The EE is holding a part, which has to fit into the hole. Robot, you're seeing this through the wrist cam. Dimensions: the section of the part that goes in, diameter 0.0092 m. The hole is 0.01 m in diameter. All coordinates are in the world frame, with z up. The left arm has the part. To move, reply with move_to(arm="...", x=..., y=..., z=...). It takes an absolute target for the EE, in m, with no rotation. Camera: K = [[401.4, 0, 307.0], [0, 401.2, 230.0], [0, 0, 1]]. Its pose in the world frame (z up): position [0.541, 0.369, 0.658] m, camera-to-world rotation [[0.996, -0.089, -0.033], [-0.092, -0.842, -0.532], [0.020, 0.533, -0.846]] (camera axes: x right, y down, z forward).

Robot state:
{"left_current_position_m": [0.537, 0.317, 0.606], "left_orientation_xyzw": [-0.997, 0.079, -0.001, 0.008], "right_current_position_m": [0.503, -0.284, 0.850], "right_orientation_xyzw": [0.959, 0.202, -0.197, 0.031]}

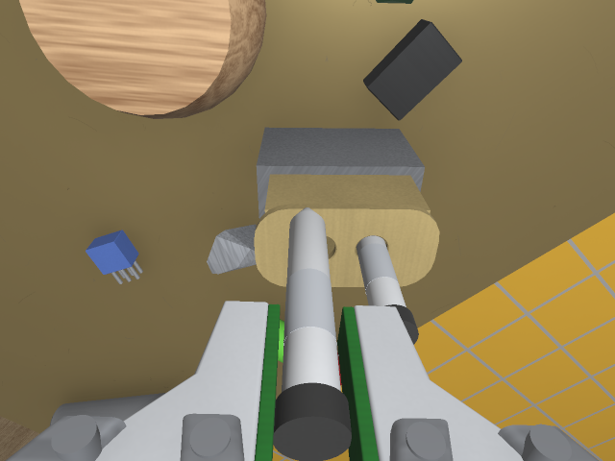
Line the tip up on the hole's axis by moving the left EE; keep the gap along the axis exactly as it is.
move_to(arm="left", x=0.540, y=0.299, z=0.606)
